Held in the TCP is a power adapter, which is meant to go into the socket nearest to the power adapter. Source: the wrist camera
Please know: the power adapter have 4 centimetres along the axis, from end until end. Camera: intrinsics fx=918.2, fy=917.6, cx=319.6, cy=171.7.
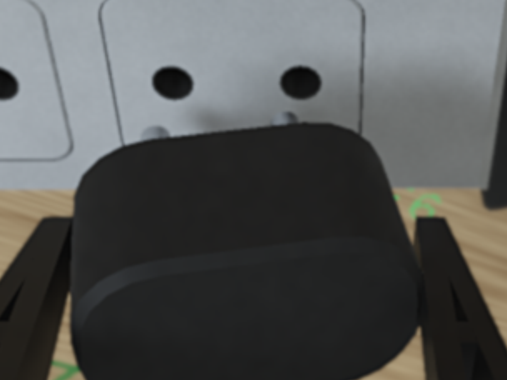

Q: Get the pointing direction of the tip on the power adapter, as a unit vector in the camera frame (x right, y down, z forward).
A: [-0.18, -0.64, 0.75]

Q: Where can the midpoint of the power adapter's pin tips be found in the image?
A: x=220, y=128

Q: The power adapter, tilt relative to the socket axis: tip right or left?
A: Left

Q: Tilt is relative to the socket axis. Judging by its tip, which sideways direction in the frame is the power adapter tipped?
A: Left

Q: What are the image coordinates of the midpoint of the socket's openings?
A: x=236, y=83

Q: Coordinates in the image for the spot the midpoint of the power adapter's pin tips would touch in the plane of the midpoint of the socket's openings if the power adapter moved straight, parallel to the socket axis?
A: x=223, y=107

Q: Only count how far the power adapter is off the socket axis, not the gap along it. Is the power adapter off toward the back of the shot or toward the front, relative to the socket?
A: Toward the back

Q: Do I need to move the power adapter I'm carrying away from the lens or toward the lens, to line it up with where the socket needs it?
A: I need to move it toward the lens.

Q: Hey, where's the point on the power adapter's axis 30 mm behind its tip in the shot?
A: x=244, y=275

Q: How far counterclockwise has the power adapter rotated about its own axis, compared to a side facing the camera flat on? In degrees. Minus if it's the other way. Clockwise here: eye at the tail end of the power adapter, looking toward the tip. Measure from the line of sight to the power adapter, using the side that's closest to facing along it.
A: -3
